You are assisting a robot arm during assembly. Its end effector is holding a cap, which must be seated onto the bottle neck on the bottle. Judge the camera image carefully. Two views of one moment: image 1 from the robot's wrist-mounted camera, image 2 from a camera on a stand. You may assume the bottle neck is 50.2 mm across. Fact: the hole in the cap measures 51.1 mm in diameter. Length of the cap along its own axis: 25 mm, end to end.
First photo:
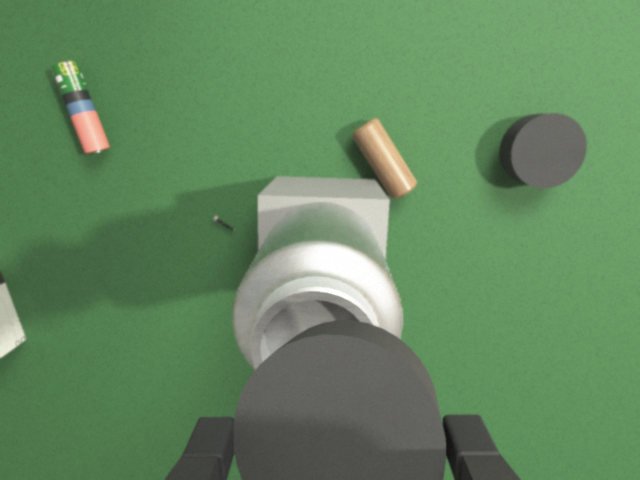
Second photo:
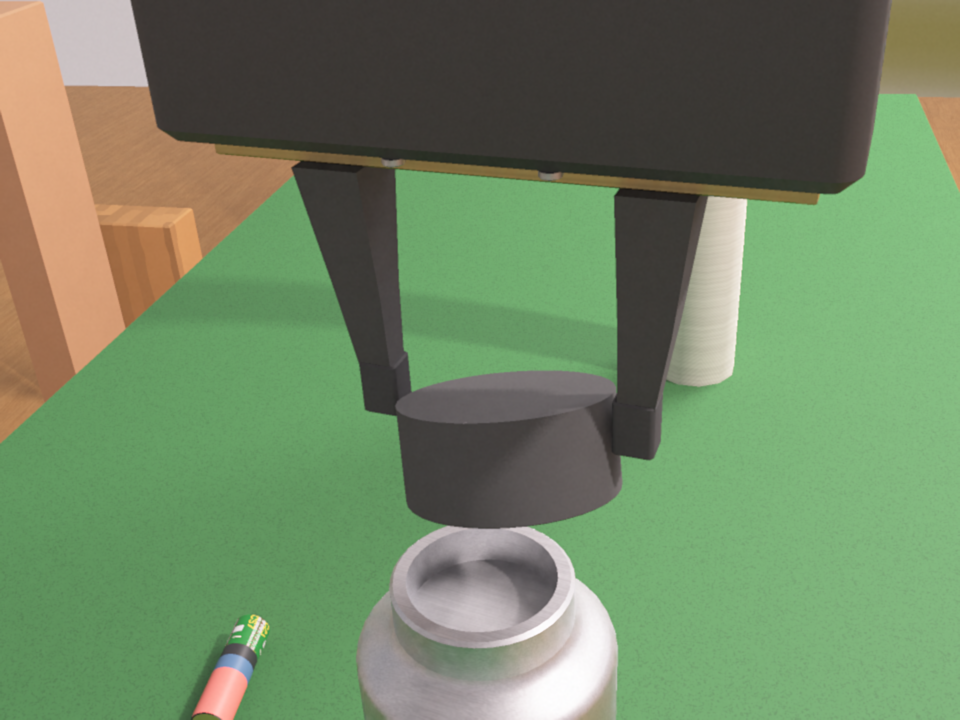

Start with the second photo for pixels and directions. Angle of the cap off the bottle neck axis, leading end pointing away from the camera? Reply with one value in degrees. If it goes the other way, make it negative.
-19

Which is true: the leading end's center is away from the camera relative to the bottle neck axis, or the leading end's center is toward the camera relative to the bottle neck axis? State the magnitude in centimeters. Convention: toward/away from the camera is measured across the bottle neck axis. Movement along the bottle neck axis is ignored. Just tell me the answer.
toward, 0.57 cm

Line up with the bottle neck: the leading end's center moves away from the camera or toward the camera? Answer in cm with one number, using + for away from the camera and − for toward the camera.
0.57

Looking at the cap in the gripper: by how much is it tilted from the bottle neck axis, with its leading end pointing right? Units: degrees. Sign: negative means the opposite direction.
2

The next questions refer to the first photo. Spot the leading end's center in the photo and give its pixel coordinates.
[347, 408]

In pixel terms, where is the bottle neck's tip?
[315, 350]

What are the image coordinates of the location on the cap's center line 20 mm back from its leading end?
[337, 435]

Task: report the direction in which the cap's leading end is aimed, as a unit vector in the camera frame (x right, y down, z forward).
[0.19, 0.03, 0.98]

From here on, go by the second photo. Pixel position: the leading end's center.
[513, 490]

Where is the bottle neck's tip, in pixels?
[481, 576]

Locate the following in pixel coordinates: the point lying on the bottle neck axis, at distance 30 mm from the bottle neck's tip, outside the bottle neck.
[475, 487]

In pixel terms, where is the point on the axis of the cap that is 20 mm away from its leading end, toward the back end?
[506, 412]

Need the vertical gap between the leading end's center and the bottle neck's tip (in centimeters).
3.25 cm

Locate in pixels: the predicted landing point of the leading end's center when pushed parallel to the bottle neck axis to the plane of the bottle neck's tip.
[518, 589]

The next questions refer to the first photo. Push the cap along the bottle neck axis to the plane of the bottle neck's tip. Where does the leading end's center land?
[344, 354]

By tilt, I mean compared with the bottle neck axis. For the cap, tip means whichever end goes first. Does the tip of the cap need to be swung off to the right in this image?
No.
